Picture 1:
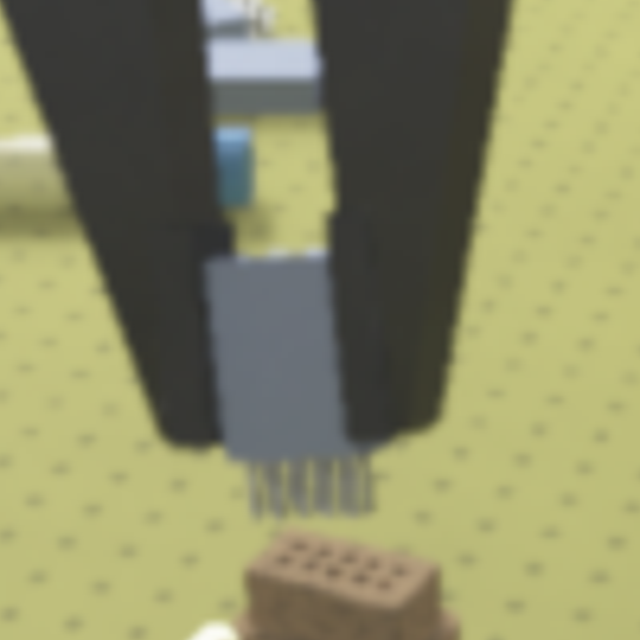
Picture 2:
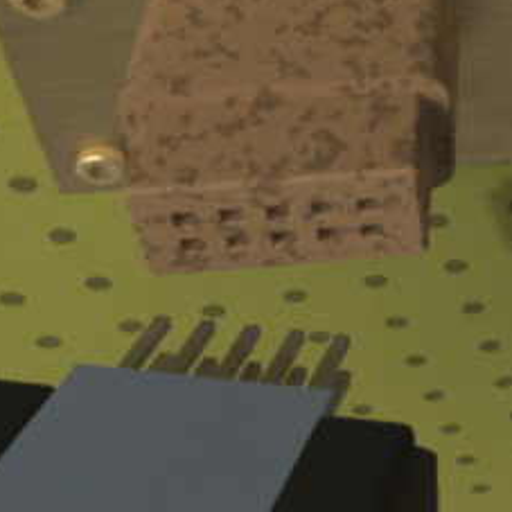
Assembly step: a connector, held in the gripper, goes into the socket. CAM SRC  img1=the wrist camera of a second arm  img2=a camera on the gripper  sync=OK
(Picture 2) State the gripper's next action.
Swing the connector's tail end 18° right and 17° to the far side, pivoting on its tip. Shift the connector 0.7 mm right and 3.6 mm to the near side. Then guide it straight in.

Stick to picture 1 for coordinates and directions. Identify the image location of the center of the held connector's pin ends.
(313, 516)

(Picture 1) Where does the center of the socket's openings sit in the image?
(341, 565)

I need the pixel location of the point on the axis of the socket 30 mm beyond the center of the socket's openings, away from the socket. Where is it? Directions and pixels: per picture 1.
(328, 350)

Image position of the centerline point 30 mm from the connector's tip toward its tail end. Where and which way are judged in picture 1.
(289, 270)

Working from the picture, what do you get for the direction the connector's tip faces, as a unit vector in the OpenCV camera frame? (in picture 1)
[0.10, 0.99, 0.05]

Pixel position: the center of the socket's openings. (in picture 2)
(282, 226)

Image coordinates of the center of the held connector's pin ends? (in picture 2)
(254, 348)

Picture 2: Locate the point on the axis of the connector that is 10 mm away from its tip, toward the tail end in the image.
(191, 447)

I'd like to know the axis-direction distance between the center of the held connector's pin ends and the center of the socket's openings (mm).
8.6 mm

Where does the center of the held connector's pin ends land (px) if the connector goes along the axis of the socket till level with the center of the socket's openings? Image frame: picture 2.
(269, 252)

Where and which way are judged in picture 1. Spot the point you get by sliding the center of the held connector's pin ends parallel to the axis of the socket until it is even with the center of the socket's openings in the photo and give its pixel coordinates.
(318, 576)
